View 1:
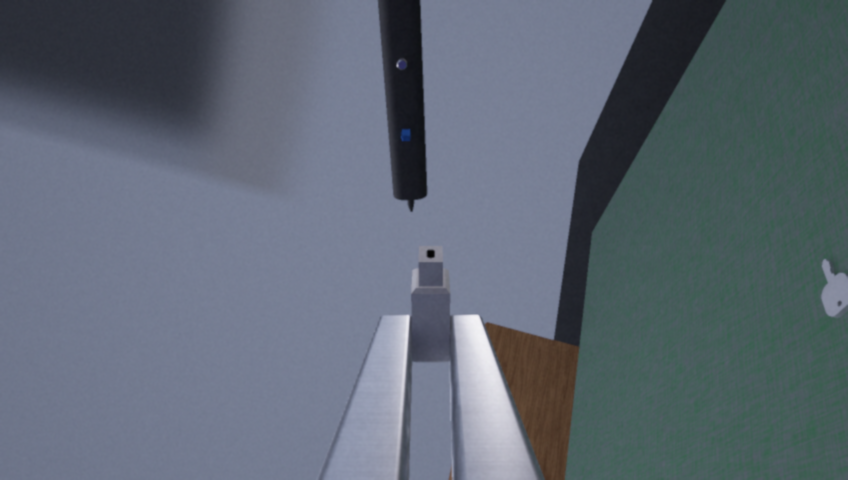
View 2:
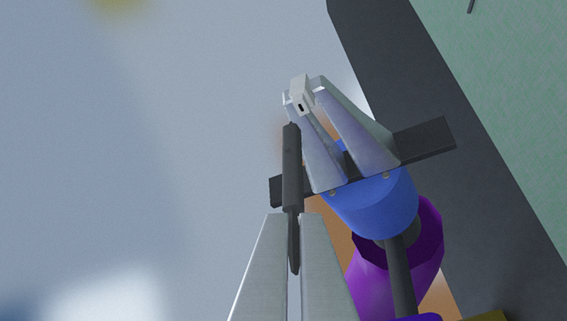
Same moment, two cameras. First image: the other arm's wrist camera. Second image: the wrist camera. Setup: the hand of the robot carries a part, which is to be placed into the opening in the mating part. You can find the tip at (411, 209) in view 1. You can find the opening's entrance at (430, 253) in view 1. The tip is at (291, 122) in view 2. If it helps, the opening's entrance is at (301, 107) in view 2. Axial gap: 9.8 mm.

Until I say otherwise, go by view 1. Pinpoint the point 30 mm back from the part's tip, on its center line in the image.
(402, 61)
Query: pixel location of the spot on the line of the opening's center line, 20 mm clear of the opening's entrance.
(430, 159)
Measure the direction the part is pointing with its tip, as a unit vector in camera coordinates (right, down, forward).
[0.03, 0.80, 0.60]
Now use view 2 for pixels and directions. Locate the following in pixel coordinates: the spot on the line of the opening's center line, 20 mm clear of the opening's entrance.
(298, 131)
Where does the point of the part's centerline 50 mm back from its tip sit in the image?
(293, 226)
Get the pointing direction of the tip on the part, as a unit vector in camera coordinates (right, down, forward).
[-0.01, -0.75, 0.67]
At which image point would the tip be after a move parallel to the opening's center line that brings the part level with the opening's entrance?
(293, 110)
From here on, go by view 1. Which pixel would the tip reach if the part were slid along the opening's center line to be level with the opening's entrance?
(412, 253)
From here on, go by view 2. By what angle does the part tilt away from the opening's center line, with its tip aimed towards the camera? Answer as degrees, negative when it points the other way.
12
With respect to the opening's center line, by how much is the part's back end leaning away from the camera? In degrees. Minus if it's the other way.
12
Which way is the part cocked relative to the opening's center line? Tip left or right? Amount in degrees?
Left, 6°
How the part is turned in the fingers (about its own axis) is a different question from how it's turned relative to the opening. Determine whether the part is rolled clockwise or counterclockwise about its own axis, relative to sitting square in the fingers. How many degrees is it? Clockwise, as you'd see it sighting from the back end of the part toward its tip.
Counterclockwise, 28°
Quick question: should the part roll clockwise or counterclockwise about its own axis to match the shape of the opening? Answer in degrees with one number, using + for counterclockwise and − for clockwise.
-1
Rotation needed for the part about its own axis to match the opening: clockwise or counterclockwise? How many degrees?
Clockwise, 1°
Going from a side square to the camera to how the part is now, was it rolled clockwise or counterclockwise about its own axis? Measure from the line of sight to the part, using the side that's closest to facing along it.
Counterclockwise
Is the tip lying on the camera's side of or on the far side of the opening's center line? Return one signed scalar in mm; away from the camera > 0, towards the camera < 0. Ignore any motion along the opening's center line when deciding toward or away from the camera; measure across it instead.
2.1
